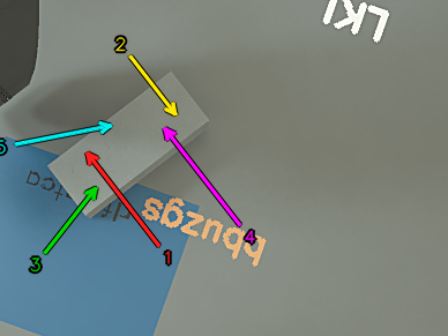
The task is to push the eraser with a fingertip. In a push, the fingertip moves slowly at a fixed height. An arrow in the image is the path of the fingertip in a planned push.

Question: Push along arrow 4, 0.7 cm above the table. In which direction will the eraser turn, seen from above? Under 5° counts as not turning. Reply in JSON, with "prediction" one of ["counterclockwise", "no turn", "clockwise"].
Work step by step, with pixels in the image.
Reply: The push goes from (239, 224) to (165, 129).
In the image, it goes mostly up.
The center of mass is at (129, 146).
The push's line passes right of the center of mass.
Pushing up, right of the center of mass, turns it counterclockwise.
Answer: {"prediction": "counterclockwise"}
